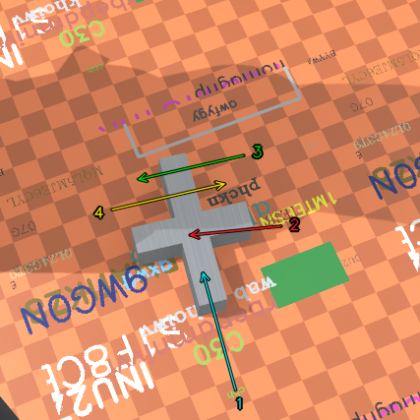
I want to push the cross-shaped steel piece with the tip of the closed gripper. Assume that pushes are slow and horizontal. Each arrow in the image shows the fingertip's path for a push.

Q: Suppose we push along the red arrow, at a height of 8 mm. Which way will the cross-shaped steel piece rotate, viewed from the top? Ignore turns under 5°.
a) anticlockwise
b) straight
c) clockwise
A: b
